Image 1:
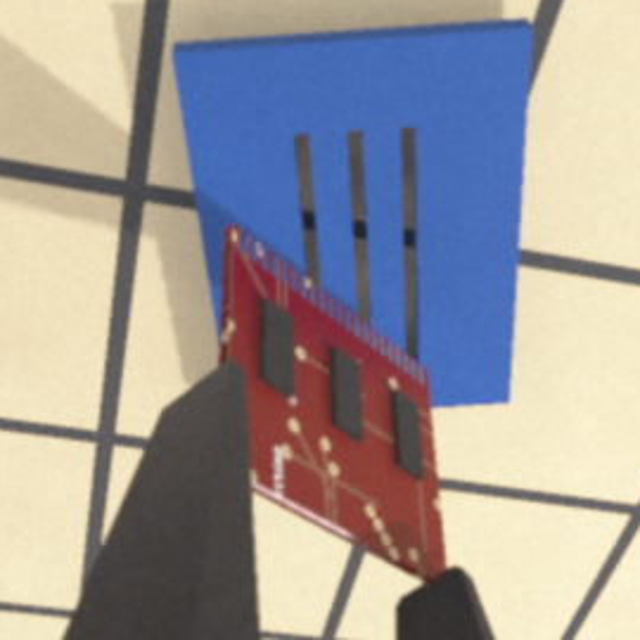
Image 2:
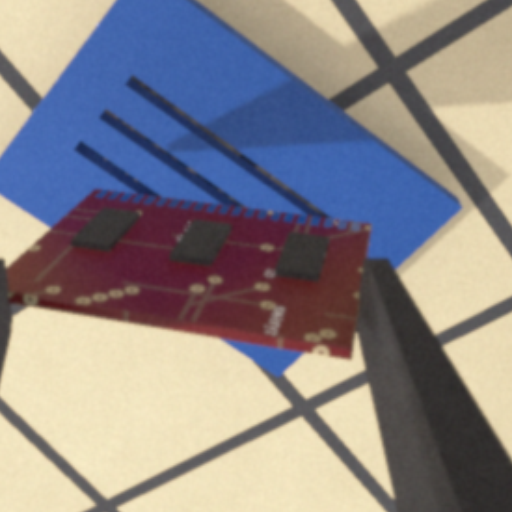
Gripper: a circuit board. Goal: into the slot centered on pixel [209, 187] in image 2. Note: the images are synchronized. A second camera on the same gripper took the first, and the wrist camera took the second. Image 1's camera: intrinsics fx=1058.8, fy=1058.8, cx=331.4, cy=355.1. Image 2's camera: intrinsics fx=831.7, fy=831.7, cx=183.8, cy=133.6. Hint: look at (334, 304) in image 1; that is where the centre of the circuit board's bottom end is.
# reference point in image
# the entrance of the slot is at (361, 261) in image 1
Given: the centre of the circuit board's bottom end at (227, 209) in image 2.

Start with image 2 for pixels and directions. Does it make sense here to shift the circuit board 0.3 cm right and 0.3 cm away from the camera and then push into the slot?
Not yet. That move goes the wrong way. Tilt the circuit board's rear end 12° right and 9° away from the camera, pivoting on its leading end. Roll it 37° clockwise, as seen from its rear end. Move the circuit board 0.3 cm left and 0.3 cm away from the camera. Then push it straight in.
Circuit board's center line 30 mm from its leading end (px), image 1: (341, 483)
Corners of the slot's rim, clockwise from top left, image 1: (346, 131), (362, 130), (373, 372), (360, 372)
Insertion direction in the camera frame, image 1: [-0.03, -0.63, 0.78]
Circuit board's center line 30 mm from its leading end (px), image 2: (175, 293)
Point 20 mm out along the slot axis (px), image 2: (202, 252)
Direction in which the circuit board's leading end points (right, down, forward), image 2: [0.26, -0.26, 0.93]
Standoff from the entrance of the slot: 1.2 cm
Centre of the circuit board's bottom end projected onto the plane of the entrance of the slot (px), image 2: (229, 173)
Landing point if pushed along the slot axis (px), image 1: (332, 258)
